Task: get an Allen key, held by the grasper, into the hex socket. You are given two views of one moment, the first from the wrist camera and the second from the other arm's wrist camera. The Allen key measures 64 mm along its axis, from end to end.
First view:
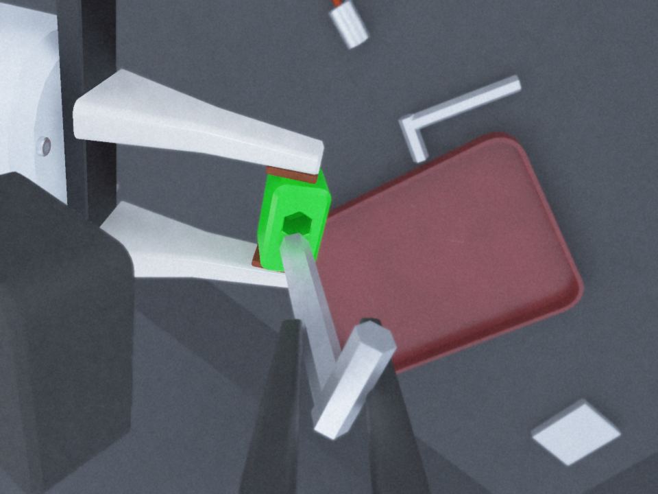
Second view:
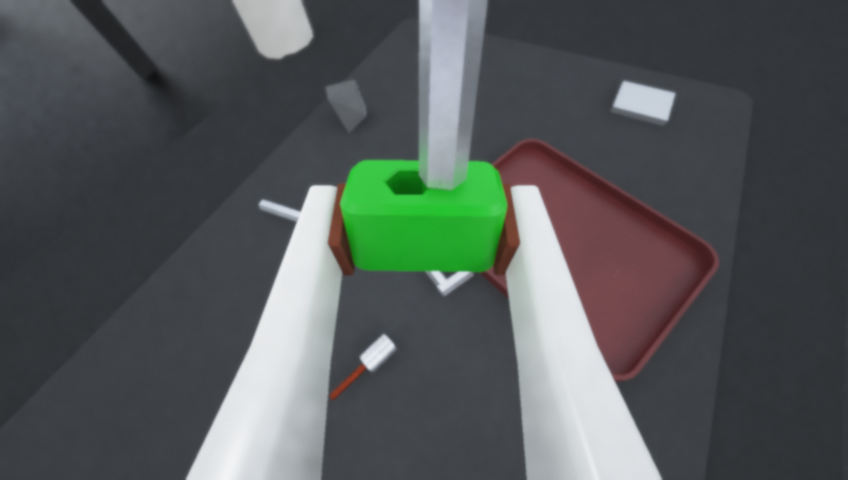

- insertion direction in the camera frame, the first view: [-0.17, -0.57, 0.80]
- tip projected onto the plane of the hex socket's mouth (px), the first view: (293, 243)
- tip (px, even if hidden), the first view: (293, 243)
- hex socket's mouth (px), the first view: (297, 225)
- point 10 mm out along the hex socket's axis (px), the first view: (301, 245)
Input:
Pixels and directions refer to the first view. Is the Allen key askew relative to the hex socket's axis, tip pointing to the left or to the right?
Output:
left
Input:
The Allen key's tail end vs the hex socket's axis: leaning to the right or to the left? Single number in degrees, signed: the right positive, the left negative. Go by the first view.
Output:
1.7
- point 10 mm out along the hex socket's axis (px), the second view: (407, 129)
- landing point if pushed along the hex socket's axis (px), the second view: (442, 180)
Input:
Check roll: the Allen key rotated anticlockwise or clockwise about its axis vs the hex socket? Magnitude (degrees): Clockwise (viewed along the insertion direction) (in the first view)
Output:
clockwise, 8.2°
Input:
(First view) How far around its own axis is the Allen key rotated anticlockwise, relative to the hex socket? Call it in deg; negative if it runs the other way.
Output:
-8.2
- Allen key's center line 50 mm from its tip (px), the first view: (327, 374)
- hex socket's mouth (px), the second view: (409, 180)
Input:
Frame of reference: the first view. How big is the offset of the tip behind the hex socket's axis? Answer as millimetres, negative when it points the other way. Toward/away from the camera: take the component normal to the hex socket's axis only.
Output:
6
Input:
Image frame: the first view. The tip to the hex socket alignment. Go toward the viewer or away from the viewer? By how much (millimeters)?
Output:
toward, 6 mm
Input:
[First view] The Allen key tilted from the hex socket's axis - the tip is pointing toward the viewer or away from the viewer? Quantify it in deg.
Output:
toward, 1.2°
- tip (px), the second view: (442, 179)
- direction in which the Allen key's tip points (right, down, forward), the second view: [-0.01, 0.74, 0.68]
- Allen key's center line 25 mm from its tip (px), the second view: (452, 16)
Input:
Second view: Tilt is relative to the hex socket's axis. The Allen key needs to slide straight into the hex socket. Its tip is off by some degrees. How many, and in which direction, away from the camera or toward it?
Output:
2.0 degrees, toward the camera.
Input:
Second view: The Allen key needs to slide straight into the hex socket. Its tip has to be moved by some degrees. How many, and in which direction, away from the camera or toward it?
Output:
2.0 degrees, away from the camera.
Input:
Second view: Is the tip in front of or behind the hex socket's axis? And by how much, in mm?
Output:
0 mm
